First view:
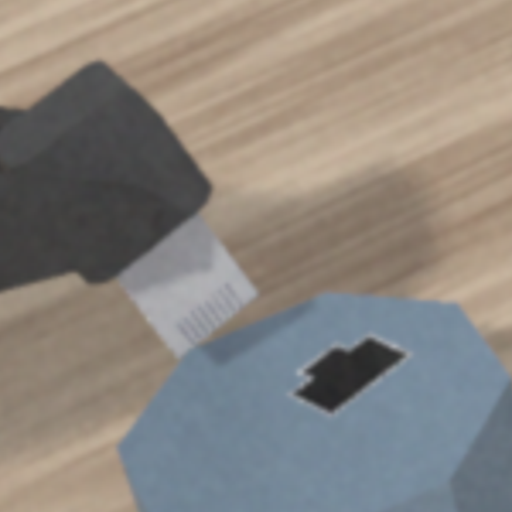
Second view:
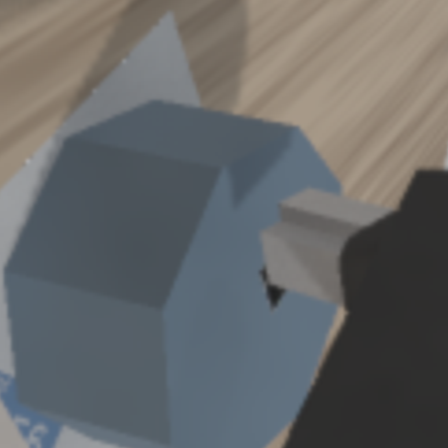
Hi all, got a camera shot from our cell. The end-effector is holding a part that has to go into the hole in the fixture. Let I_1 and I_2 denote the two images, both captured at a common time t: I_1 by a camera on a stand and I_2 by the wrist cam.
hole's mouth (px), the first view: (350, 374)
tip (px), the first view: (210, 317)
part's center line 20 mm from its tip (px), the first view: (118, 194)
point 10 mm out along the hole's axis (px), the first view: (330, 305)
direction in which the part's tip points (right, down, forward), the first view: [0.46, 0.78, 0.42]
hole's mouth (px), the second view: (288, 258)
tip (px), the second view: (299, 237)
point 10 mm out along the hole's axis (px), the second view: (356, 274)
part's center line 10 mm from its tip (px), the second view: (361, 255)
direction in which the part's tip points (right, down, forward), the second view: [-0.81, -0.20, 0.55]
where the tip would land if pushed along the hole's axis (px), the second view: (236, 224)
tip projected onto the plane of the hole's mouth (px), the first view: (228, 374)
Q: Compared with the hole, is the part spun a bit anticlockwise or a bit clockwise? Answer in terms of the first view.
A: clockwise
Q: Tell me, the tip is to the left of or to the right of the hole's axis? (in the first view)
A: left
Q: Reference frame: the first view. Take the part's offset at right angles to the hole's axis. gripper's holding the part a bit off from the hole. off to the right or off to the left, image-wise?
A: to the left
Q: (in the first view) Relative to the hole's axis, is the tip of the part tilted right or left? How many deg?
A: 17° right
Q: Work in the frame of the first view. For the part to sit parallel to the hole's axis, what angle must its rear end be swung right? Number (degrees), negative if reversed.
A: 17
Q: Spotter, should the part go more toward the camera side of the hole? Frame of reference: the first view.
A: Yes
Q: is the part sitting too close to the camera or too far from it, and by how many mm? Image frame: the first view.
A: too far from the camera, 7.8 mm
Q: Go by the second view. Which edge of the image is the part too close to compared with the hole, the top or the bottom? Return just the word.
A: top
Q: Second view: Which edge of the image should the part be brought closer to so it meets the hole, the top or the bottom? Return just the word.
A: bottom
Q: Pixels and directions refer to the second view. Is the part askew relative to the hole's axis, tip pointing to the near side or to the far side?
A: far side
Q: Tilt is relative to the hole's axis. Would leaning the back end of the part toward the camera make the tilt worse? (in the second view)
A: Yes
